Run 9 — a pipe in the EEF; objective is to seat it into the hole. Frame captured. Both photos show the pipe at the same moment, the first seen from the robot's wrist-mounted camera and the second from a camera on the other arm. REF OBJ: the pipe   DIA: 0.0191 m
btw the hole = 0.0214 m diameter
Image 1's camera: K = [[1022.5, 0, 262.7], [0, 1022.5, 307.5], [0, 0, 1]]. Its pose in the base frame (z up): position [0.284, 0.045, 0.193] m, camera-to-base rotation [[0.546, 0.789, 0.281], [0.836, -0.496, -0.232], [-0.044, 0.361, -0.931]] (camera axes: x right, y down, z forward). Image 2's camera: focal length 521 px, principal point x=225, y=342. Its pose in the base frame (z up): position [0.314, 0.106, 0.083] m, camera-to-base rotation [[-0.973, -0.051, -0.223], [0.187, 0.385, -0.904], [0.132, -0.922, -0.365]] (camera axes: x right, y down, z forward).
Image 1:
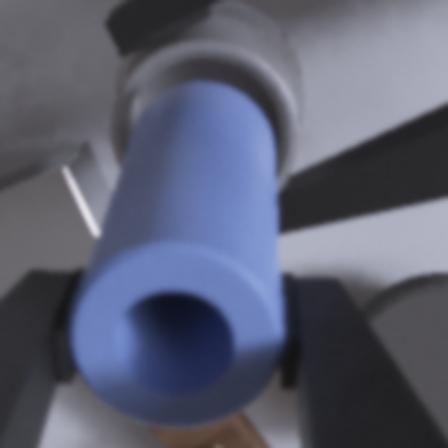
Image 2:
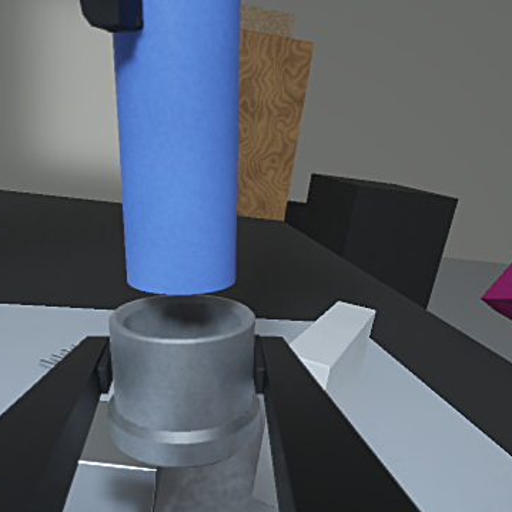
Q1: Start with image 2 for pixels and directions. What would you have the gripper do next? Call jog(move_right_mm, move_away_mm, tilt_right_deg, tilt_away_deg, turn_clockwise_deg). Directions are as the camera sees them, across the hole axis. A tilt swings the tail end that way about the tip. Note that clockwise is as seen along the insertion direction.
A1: jog(0.0, 0.0, 0, 0, 0)
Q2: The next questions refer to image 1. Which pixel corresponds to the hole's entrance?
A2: x=204, y=136
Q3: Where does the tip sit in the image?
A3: x=202, y=152
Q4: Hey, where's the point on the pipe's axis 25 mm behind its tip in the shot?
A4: x=192, y=225
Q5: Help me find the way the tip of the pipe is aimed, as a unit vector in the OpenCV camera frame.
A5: [-0.01, -0.46, 0.89]
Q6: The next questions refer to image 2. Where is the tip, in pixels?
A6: x=181, y=279
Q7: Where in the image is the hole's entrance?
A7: x=182, y=314
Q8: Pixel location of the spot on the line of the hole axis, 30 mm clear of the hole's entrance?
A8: x=178, y=136
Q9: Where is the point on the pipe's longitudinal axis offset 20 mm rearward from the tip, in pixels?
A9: x=179, y=159
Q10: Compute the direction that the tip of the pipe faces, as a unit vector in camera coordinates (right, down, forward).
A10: [-0.01, 0.93, 0.37]
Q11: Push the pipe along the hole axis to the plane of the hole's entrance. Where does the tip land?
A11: x=182, y=314
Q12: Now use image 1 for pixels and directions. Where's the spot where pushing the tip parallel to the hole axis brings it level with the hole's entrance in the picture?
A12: x=204, y=136
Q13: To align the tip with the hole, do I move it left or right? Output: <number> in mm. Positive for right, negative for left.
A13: 0.0
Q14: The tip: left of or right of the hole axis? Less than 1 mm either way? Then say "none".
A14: none
